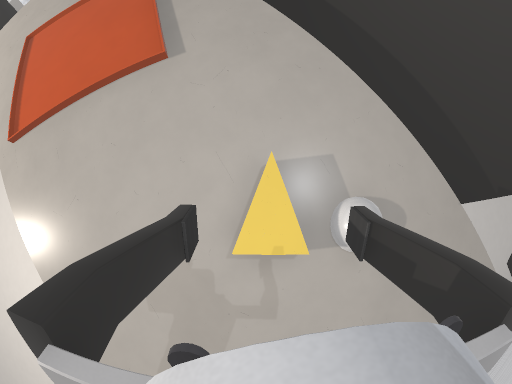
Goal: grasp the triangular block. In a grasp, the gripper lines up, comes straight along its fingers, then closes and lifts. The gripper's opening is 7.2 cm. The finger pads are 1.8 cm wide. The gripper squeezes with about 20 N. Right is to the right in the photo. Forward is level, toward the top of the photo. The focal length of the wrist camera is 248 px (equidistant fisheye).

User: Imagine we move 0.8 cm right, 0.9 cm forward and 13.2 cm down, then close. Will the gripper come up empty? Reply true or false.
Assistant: false

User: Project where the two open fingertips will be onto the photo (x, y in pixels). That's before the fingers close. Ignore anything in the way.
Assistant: (234, 217) and (306, 217)

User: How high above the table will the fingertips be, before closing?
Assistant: 2.2 cm

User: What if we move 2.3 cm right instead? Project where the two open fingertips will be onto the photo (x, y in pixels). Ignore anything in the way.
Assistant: (247, 223) and (388, 222)

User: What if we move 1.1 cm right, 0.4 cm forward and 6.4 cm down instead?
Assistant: (231, 220) and (329, 220)

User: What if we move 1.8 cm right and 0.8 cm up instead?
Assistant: (235, 223) and (387, 222)

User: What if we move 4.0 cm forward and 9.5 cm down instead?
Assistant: (223, 179) and (305, 180)

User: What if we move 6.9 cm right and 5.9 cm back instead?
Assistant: (338, 336) and (444, 314)

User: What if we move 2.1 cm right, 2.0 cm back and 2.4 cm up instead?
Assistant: (238, 277) and (410, 267)

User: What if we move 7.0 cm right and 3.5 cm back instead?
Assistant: (342, 293) and (448, 276)

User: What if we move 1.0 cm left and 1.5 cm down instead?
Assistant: (185, 223) and (320, 225)
